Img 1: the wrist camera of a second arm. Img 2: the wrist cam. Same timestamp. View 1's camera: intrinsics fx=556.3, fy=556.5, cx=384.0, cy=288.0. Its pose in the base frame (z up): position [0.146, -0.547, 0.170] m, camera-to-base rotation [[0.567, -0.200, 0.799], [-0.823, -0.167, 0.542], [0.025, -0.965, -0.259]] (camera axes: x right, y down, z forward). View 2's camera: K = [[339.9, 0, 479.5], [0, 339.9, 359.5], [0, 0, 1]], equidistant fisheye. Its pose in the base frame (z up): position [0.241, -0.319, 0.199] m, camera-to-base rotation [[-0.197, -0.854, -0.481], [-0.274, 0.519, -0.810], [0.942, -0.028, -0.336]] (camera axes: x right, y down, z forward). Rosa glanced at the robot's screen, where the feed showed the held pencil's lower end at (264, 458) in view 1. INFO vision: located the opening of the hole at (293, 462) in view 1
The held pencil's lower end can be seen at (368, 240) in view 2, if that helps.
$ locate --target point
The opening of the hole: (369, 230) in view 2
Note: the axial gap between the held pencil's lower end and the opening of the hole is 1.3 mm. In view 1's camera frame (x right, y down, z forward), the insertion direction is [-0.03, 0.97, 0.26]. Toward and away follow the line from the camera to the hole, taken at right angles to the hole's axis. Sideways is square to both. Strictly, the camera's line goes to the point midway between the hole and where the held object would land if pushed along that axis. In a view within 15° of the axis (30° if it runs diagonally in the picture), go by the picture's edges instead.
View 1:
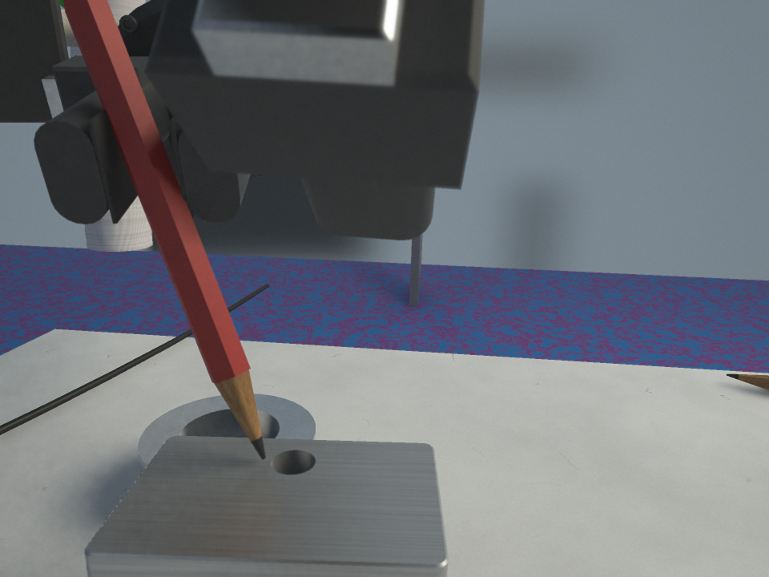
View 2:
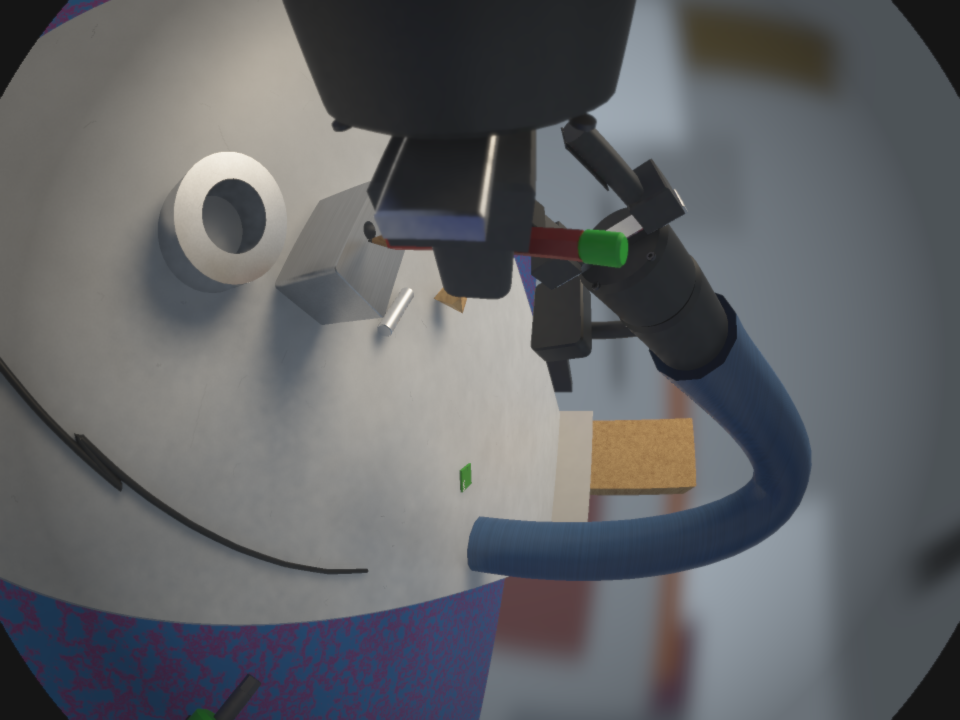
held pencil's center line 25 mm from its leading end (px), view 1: (225, 360)
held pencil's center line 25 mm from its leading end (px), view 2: (398, 239)
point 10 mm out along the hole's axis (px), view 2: (385, 226)
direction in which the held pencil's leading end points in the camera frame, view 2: [-0.77, -0.24, 0.59]
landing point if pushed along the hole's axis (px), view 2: (366, 241)
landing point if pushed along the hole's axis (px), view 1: (264, 463)
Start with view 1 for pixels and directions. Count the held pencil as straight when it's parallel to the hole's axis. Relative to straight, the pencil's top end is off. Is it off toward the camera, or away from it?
away
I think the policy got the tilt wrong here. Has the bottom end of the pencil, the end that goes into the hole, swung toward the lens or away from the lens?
toward
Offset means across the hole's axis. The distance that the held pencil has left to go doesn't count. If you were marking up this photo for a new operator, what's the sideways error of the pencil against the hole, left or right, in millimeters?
Left, 6.8 mm
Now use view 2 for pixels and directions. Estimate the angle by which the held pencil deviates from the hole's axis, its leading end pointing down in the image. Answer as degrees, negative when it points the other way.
-5.9
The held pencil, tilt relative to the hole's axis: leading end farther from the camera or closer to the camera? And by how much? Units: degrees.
22.7 degrees farther
